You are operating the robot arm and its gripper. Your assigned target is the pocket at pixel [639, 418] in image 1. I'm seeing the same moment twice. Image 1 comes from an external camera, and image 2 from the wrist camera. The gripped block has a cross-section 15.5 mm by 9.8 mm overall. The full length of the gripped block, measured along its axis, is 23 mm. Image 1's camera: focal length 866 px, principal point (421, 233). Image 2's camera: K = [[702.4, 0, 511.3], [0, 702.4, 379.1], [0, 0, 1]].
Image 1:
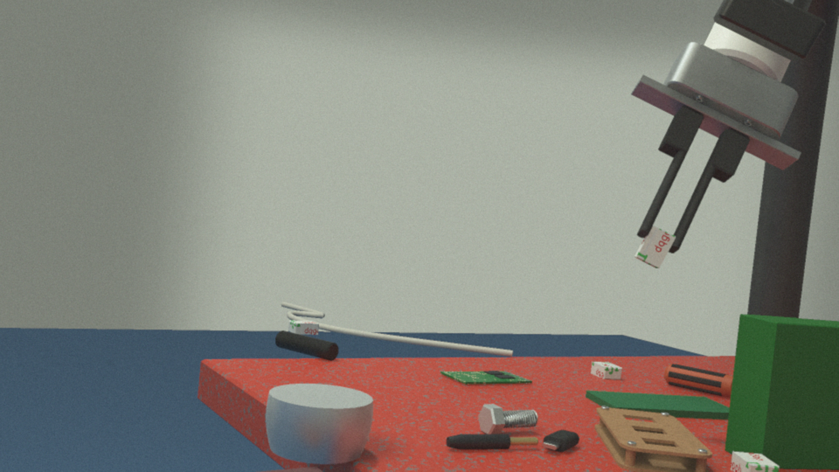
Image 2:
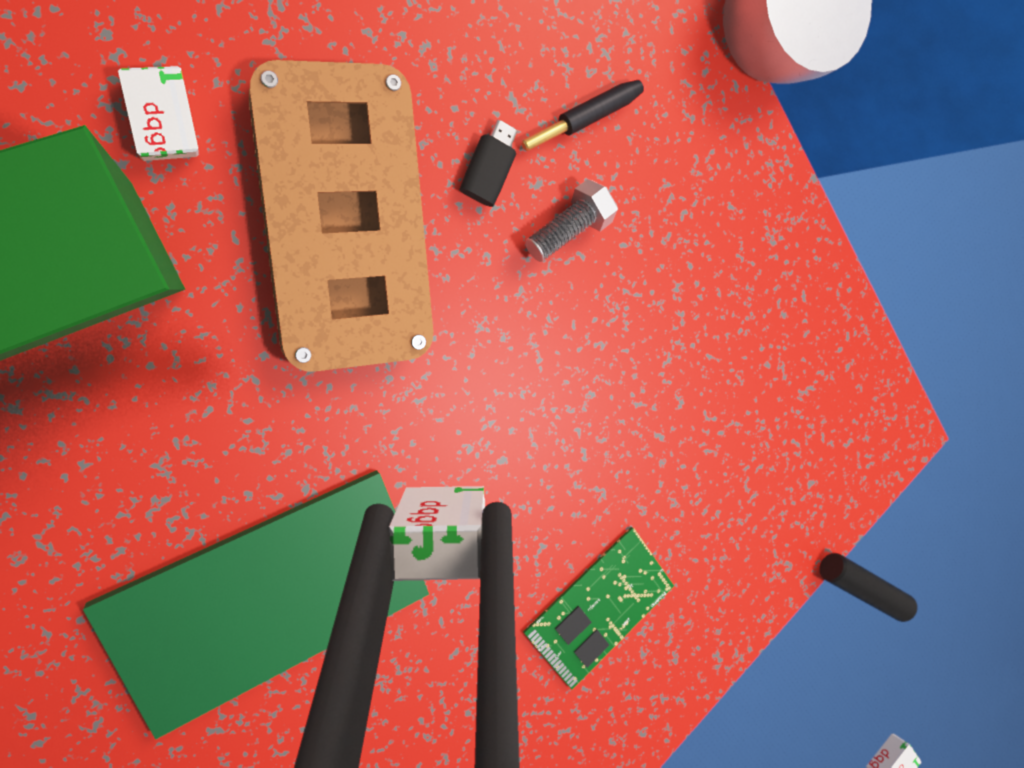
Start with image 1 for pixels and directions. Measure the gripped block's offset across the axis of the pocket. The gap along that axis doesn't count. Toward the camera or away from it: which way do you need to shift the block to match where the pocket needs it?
Toward

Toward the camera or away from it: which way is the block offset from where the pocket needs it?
Away

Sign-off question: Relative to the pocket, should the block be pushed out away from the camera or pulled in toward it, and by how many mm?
In toward the camera, 41.2 mm

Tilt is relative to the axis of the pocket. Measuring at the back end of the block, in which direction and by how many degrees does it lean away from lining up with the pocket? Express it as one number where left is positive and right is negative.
-21°

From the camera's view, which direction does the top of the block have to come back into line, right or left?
Left

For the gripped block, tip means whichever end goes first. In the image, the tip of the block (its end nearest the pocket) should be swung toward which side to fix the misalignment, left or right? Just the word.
right

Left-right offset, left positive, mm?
5.9 mm

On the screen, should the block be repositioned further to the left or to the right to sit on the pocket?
It should be repositioned further to the right.
